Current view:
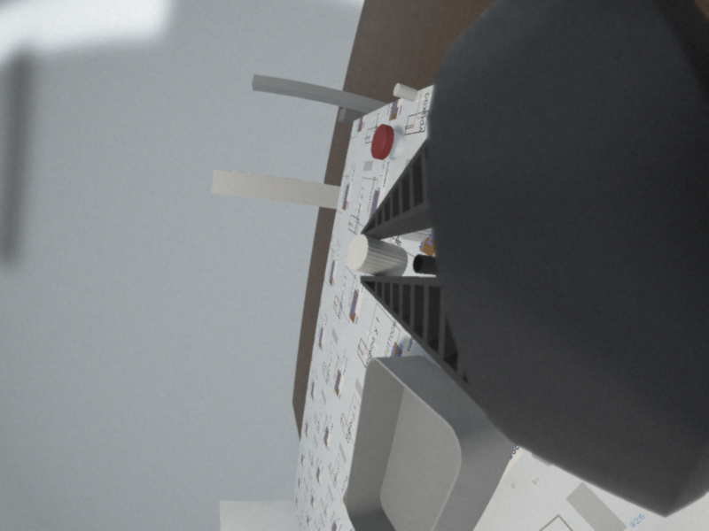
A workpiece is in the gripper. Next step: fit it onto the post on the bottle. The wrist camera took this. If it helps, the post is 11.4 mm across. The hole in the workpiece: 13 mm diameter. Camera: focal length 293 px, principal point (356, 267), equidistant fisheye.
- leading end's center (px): (396, 263)
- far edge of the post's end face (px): (412, 263)
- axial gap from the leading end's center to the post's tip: 19.0 mm
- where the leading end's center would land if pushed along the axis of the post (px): (426, 266)
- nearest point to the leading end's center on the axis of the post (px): (388, 260)
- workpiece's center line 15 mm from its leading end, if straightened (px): (369, 260)
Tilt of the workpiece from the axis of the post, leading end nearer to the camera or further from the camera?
further
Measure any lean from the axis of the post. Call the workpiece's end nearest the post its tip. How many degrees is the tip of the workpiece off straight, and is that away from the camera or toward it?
13°, away from the camera
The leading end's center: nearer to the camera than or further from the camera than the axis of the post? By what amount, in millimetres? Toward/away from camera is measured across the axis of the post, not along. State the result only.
nearer, 9.4 mm
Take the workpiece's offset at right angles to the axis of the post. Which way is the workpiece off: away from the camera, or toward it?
toward
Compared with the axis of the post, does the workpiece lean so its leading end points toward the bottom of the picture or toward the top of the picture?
down
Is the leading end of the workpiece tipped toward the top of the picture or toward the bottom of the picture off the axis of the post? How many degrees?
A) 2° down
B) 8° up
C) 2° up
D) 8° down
D
